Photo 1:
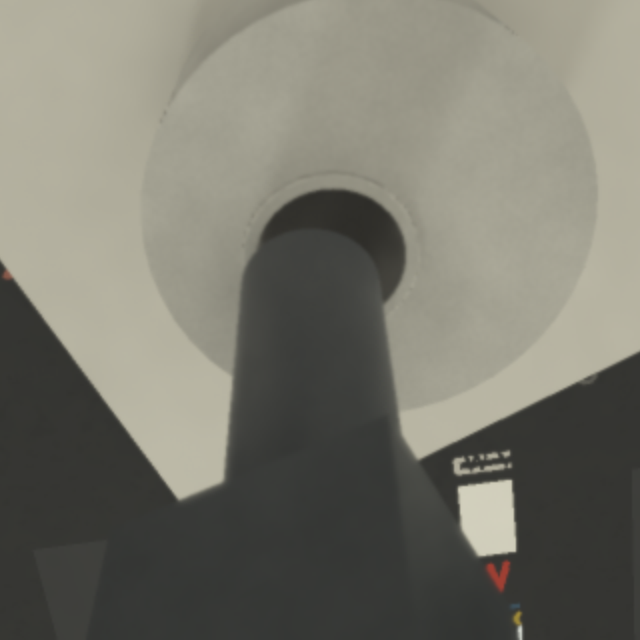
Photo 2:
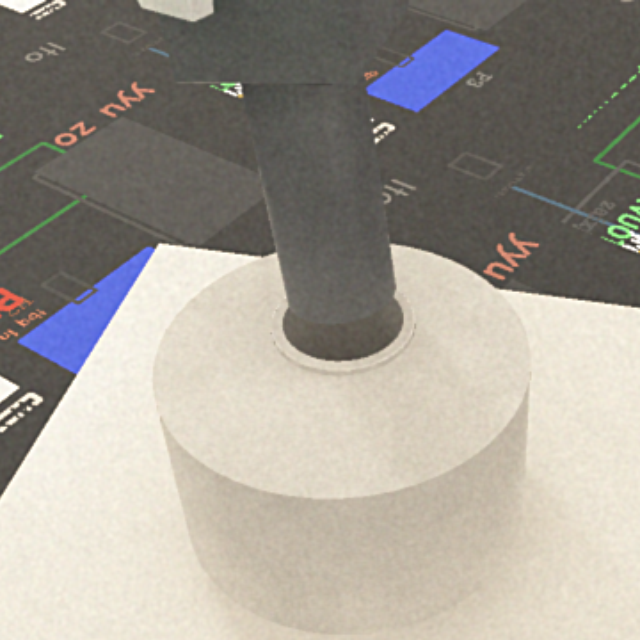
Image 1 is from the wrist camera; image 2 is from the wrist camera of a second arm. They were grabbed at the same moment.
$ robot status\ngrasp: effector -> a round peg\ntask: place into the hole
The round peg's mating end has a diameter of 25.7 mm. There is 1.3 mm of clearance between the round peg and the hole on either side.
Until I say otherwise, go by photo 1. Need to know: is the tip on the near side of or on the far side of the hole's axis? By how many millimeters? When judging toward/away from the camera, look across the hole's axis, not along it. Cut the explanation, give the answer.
far side, 4 mm
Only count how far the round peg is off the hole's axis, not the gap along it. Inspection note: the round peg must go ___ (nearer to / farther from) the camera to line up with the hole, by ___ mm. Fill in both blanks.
Nearer to, 4 mm
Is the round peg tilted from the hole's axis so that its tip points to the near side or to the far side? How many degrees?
near side, 8°
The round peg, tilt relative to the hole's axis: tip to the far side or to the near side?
near side
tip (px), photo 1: [310, 288]
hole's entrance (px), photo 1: [331, 258]
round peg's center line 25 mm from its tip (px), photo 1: [312, 379]
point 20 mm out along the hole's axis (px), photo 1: [338, 311]
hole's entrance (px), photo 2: [343, 320]
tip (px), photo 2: [341, 292]
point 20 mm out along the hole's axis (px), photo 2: [336, 251]
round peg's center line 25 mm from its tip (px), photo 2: [324, 197]
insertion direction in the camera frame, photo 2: [0.01, 0.69, 0.73]
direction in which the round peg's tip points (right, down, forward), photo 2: [0.10, 0.76, 0.65]
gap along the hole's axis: 4 mm
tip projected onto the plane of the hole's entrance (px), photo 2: [342, 304]
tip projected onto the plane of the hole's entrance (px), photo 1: [309, 279]
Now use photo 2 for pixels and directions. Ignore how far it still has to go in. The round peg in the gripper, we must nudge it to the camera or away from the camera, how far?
To the camera, 6 mm.
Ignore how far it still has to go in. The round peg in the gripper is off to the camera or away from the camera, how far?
Away from the camera, 6 mm.
